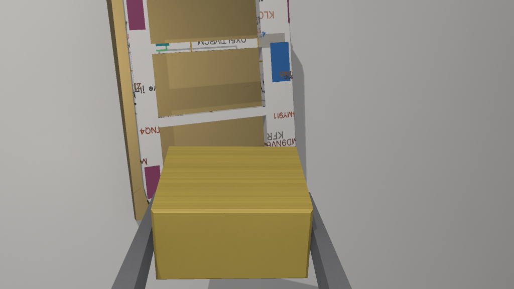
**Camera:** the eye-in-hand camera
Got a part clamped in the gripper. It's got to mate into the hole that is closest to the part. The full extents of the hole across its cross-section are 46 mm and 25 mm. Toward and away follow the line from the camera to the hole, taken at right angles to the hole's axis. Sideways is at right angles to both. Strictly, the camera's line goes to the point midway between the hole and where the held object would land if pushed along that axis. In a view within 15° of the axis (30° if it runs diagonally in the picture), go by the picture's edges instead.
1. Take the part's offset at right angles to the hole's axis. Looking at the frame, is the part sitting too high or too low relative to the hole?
Too low
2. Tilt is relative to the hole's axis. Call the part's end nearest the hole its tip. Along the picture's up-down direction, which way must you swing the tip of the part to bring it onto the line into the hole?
Downward
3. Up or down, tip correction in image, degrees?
Down 23°
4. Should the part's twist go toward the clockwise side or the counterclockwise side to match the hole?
counterclockwise
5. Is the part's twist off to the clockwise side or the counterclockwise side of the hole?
clockwise
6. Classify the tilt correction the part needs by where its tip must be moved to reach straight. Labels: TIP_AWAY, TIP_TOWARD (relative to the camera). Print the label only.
TIP_TOWARD
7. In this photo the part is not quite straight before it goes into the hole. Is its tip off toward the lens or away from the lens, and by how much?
Away from the lens, 8°
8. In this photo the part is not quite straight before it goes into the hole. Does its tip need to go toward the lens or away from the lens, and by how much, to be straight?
Toward the lens, 8°
